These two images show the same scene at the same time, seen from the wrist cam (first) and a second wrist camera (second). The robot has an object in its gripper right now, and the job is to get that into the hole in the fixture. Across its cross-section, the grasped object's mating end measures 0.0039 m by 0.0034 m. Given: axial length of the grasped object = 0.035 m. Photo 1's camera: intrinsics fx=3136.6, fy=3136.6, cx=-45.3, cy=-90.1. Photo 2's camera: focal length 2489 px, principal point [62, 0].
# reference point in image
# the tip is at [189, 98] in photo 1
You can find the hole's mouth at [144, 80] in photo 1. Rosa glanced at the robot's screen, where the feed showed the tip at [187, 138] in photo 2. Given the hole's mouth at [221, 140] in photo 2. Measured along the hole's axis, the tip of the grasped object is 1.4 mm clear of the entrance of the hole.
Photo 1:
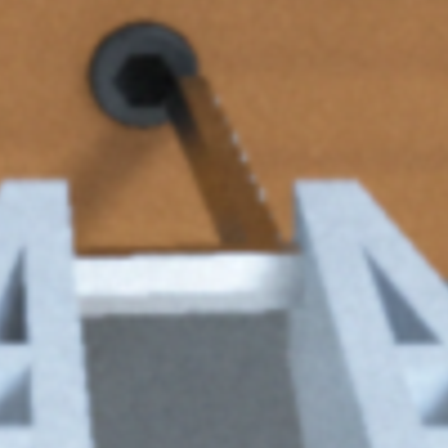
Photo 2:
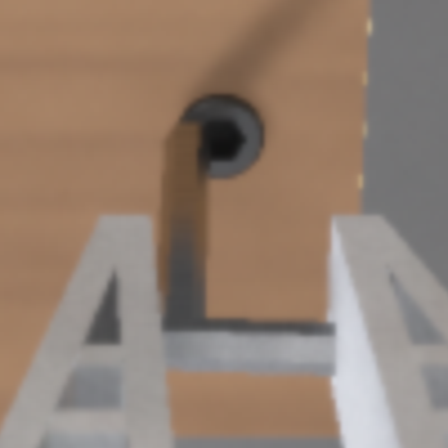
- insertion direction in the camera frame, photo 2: [0.00, -0.33, 0.94]
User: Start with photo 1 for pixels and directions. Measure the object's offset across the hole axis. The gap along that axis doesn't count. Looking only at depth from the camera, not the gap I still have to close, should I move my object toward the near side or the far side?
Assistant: Toward the near side.
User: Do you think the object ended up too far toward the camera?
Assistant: No
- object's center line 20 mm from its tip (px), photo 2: [182, 256]
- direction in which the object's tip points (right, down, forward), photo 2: [0.07, -0.41, 0.91]
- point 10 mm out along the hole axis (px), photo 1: [153, 139]
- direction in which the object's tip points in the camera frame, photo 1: [-0.07, -0.25, 0.96]
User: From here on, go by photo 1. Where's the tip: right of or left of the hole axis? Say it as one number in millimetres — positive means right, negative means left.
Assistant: 2.8
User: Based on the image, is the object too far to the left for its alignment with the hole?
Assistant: No
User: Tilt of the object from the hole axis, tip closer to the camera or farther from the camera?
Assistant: farther
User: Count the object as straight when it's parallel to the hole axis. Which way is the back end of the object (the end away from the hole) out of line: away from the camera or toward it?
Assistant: Toward it
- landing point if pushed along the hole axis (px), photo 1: [188, 90]
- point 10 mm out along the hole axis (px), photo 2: [228, 187]
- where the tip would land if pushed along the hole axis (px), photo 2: [186, 132]
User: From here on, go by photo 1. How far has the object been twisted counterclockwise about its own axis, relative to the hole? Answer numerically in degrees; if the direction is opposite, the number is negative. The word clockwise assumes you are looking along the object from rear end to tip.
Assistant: 0
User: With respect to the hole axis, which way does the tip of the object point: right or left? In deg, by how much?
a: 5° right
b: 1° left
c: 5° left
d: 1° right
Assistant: c
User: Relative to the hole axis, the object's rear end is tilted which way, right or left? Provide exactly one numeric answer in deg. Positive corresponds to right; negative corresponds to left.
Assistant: 5
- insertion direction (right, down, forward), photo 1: [0.00, -0.33, 0.94]
